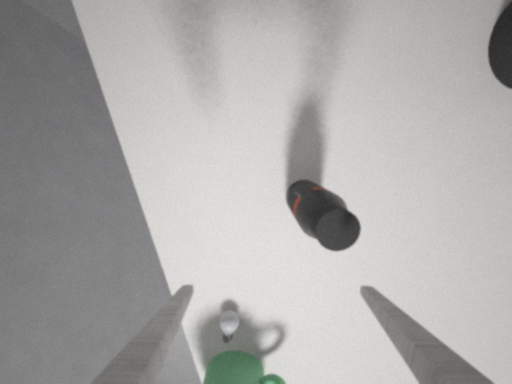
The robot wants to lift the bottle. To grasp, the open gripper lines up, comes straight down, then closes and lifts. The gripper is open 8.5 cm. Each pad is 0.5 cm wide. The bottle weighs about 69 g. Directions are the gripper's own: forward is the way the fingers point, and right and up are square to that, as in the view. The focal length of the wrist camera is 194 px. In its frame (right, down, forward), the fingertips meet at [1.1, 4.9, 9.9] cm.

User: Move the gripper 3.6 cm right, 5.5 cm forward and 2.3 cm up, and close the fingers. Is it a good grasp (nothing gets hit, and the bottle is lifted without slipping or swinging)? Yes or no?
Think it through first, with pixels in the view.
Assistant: Open fingertips: [261, 212] and [373, 213]
Their height above the table: 6.7 cm
Way in: clear.
The fingers overlap it by 2.8 cm from their tips.
Width at the pads: 3.7 cm
Once gripped, the pads press on it about 25° from head-on.
Weight: about 69 g
Center of mass: [314, 207], 0.3 cm horizontally from the middle of where it's gripped
The pads can hold that.
Answer: Yes

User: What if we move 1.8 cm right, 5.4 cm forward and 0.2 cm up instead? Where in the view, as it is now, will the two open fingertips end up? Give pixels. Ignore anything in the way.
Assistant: [238, 239] and [346, 239]

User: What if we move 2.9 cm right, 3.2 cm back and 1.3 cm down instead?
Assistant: [248, 378] and [483, 381]

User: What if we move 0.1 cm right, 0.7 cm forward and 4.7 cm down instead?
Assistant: [204, 350] and [347, 351]

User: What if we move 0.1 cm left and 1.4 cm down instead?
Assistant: [192, 312] and [354, 313]

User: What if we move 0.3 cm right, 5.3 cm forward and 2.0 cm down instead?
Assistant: [220, 265] and [327, 265]

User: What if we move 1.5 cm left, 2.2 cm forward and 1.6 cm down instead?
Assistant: [182, 286] and [315, 287]

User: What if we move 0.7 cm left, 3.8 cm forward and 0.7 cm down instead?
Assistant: [201, 260] and [320, 261]

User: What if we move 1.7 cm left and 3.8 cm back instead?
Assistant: [103, 368] and [368, 370]
